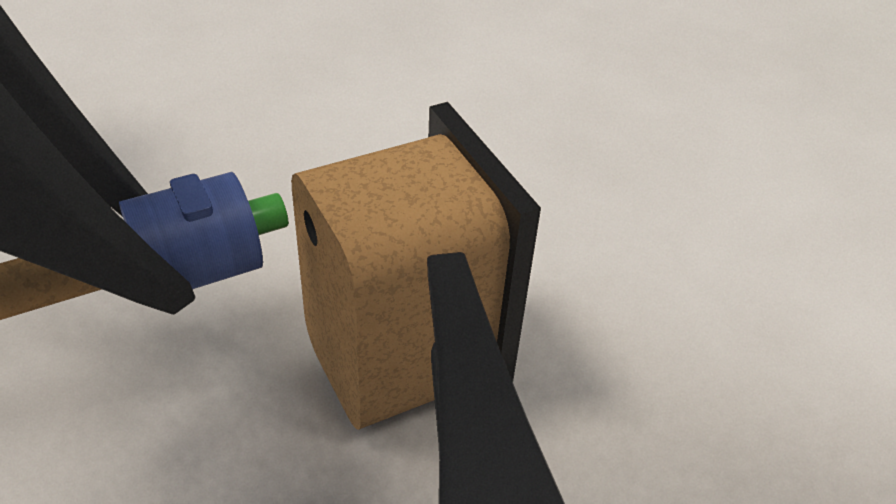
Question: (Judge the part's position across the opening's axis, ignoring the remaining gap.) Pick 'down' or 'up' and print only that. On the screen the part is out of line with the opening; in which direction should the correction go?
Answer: down
